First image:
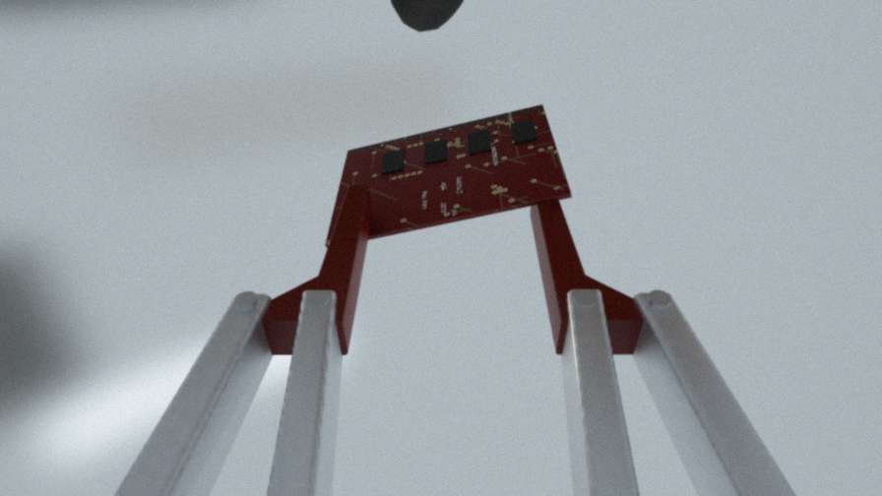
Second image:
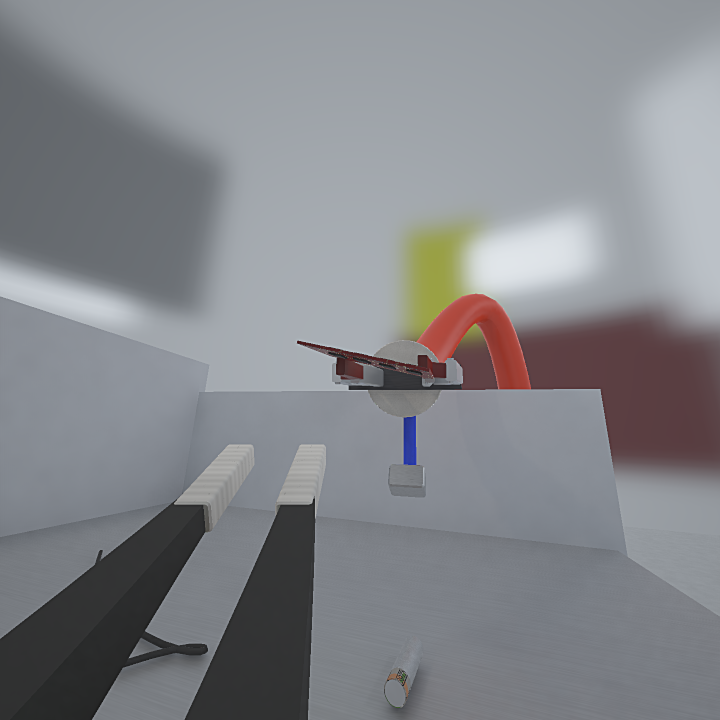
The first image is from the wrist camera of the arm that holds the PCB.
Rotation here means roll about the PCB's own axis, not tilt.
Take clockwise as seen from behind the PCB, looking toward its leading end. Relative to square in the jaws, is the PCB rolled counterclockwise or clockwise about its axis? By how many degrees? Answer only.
Counterclockwise, 14 degrees
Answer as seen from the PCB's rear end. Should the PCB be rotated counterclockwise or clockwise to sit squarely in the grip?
Clockwise
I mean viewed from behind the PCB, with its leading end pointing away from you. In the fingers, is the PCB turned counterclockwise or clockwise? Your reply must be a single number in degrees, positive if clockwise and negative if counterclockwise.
-14
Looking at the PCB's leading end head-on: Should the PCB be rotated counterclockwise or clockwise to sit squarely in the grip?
Counterclockwise
